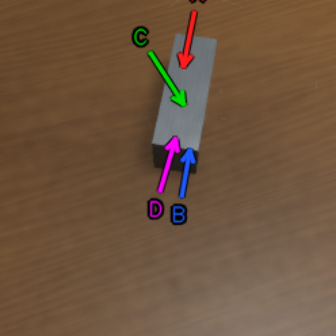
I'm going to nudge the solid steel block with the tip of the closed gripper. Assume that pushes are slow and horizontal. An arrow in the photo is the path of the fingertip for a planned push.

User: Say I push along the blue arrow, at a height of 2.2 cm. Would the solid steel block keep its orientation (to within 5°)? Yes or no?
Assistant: Yes
